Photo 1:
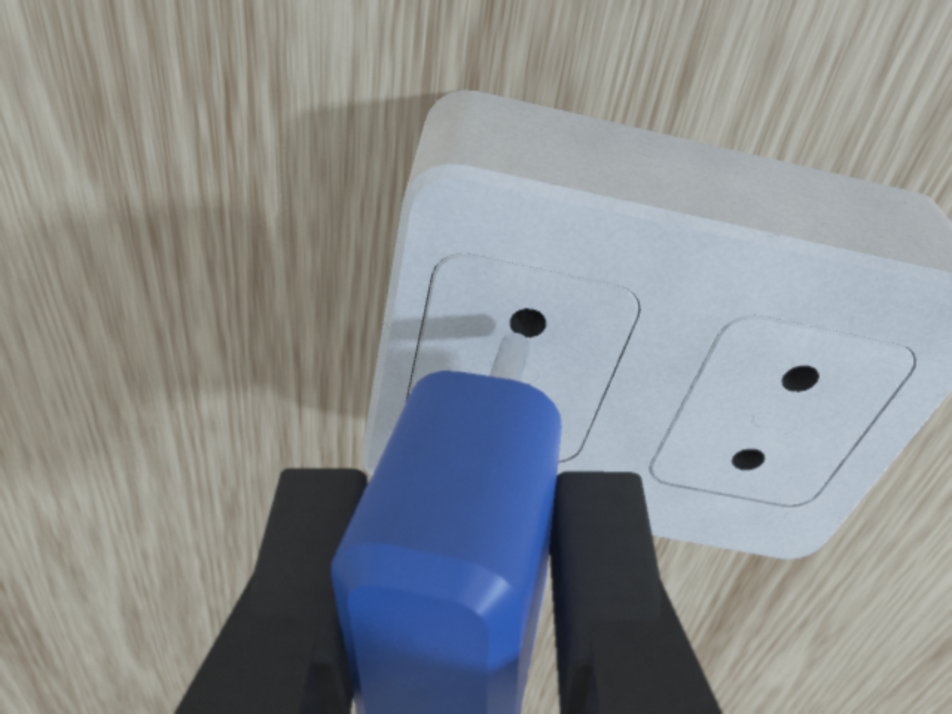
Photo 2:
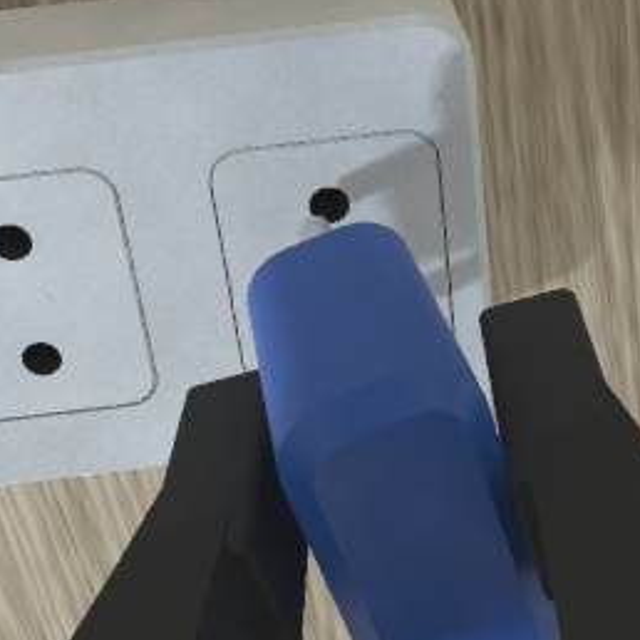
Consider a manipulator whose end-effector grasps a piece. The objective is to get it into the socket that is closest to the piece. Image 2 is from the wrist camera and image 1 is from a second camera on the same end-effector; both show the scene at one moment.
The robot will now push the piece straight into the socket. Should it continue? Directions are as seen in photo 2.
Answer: No. Swing the piece's tail end 10 deg left, pivoting on its tip. Turn it 12 deg clockwise, as seen from its tail end. Then slide it straight in.
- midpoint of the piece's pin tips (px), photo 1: [513, 393]
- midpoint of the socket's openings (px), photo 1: [513, 369]
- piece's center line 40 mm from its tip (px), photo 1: [446, 619]
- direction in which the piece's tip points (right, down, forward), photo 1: [0.22, -0.60, 0.77]
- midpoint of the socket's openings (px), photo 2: [337, 265]
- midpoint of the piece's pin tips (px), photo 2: [336, 286]
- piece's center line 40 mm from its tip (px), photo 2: [412, 504]
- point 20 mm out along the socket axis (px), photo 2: [340, 354]
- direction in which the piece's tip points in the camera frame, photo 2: [-0.22, -0.31, 0.92]
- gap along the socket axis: 5.3 mm
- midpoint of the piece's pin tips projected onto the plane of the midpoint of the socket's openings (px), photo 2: [335, 265]
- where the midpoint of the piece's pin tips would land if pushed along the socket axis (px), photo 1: [514, 370]
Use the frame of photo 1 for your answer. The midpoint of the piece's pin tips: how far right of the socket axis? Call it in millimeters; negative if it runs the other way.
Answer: 0.3
